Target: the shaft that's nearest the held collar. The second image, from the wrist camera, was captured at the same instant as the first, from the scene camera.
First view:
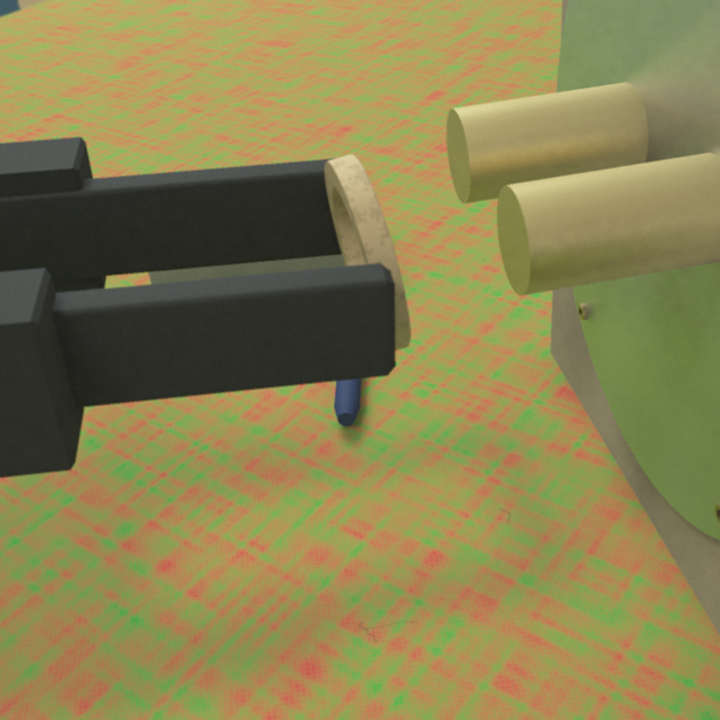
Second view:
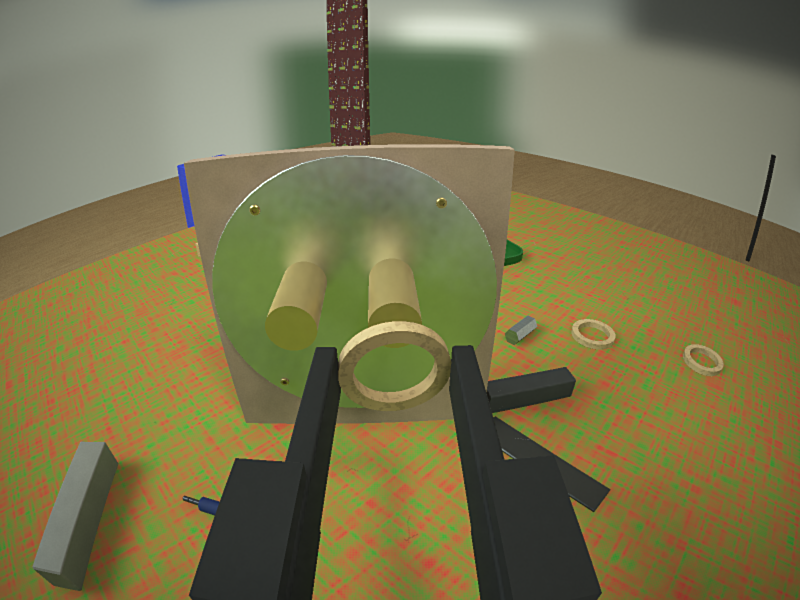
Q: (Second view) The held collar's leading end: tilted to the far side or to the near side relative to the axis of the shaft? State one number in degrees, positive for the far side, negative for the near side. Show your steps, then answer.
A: If it were straight, the held collar would be seen about 39° from end-on
It's seen about 45° from end-on
Its tail end leans 45 - 39 = 6° to the far side, so its leading end points to the near side
=> -6

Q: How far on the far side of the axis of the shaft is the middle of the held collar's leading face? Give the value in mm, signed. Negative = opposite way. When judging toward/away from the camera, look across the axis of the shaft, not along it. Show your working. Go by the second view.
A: The second view: leading end at [393, 364], shaft at [395, 326]
The first view: leading end at [379, 251], shaft at [512, 241]
Let g be the gap along the axis, d the offset away from the second view's camera, and s the offset to the right in the second view
s ≈ -1.7 mm
In the second view it looks 14.7 mm out along the axis: 0.55 g + 0.83 d + 0.01 s = 14.7
In the first view it looks 28.4 mm out along the axis: 0.97 g + 0.12 d - 0.23 s = 28.4
Solving: g = 29.1 mm, d = -1.5 mm
=> -1.5

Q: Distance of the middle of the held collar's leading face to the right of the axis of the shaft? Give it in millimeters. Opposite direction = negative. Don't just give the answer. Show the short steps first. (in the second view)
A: Leading end at [393, 364], shaft at [395, 326]
Gap along the axis ≈ 29.3 mm
Pushed straight on, it lands at [391, 323]
Its miss has a component of 3.8 px left
Scale that way ≈ 2.26 px/mm
Offset = 3.8 / 2.26 = 1.7 mm
=> -1.7

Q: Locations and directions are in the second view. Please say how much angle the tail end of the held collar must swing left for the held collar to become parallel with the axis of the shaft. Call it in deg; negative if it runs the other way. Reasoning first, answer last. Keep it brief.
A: Leading end at [393, 364]
10 mm back along its center line: [397, 383]
If it were straight, that would be at [394, 381]
The difference has a component of 1.9 px right
At about 2.73 px/mm, that's 1.9 / 2.73 = 0.7 mm
Its tail end leans asin(0.7 / 10) = 4° that way, so its leading end points left
=> +4
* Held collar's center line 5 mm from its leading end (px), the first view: [356, 258]
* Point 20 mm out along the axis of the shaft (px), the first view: [423, 255]
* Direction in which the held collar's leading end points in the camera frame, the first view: [0.95, -0.29, 0.09]
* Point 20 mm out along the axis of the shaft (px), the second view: [397, 353]
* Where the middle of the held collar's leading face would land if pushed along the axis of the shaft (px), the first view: [510, 230]

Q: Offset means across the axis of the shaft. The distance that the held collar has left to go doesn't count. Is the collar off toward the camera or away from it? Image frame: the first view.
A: away

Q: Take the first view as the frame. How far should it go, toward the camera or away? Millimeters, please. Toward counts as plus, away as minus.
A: +0.7 mm
